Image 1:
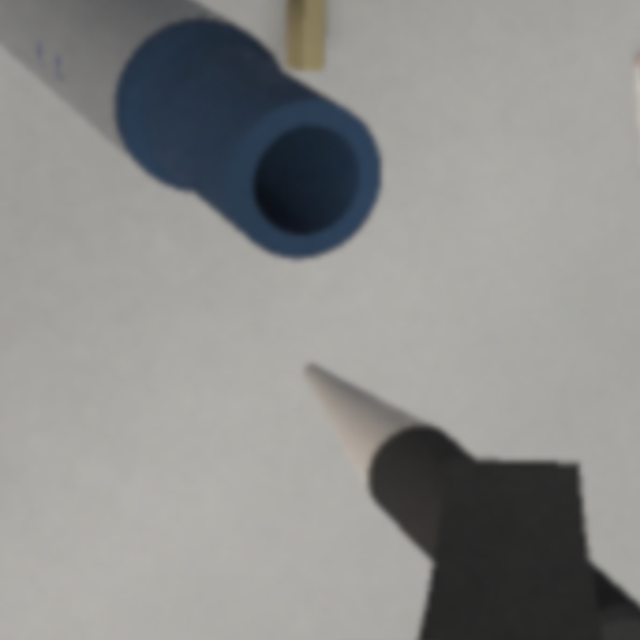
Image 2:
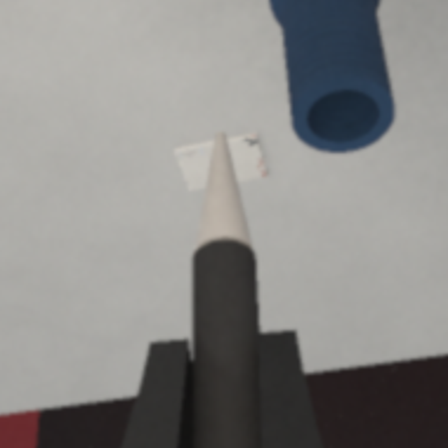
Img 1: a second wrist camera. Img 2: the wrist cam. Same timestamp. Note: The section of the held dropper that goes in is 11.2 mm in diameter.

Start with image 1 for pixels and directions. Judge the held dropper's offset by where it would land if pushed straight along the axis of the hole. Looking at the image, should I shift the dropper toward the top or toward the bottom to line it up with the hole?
Shift it toward the top of the image.
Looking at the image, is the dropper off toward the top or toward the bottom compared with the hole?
It's off toward the bottom of the image.
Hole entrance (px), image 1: (307, 180)
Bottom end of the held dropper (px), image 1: (310, 371)
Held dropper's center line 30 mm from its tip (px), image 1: (406, 463)
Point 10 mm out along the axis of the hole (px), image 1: (337, 202)
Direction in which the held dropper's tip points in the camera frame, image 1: [-0.47, -0.34, 0.81]
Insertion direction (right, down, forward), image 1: [-0.47, -0.33, 0.82]
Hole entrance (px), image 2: (343, 116)
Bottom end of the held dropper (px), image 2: (220, 135)
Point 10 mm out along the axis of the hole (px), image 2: (348, 151)
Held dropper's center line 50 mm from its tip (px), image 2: (226, 341)
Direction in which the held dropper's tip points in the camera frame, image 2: [-0.03, -0.75, 0.66]
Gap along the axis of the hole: 3.4 mm
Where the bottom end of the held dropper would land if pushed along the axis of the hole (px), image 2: (220, 124)
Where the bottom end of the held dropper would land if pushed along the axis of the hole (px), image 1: (300, 362)
